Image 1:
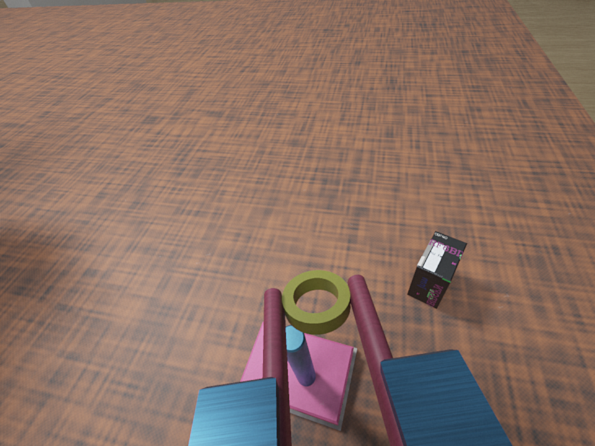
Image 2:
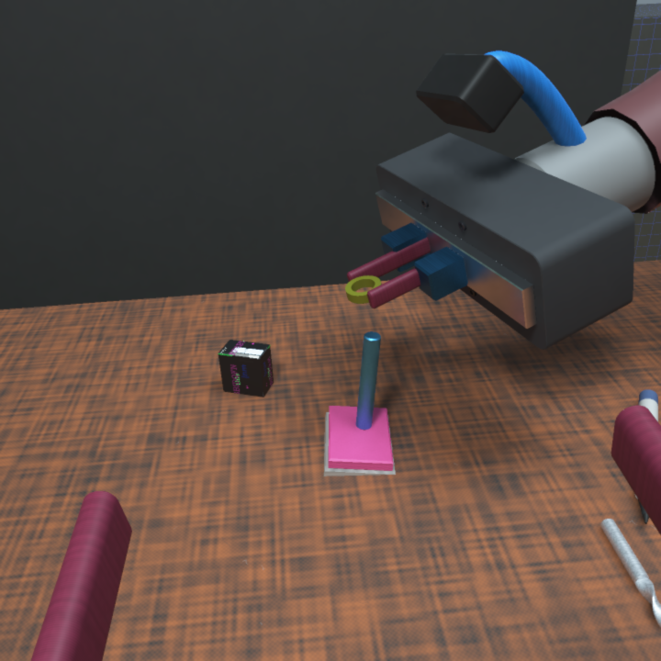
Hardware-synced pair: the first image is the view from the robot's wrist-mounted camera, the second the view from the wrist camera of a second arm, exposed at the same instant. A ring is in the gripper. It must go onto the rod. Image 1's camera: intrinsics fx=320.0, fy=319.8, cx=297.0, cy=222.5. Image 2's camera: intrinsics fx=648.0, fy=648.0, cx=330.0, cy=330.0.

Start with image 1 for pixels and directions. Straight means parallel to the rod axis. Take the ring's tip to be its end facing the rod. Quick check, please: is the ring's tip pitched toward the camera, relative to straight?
Yes
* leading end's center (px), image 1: (317, 306)
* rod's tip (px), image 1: (291, 337)
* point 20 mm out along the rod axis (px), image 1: (282, 314)
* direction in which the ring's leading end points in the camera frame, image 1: [0.13, 0.80, 0.59]
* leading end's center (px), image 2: (364, 293)
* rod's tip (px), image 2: (372, 335)
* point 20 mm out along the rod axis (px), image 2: (376, 299)
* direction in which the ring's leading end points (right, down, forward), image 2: [0.21, 0.79, 0.57]
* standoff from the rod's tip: 19 mm
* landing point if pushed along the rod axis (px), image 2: (361, 326)
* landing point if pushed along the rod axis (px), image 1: (320, 329)
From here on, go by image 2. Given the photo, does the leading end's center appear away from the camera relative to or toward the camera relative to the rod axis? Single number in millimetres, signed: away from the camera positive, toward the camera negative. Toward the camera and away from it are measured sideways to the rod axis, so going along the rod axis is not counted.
+8
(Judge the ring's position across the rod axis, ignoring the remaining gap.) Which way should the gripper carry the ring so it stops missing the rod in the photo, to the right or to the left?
It should carry it to the right.
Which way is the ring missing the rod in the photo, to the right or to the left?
It's missing it to the left.
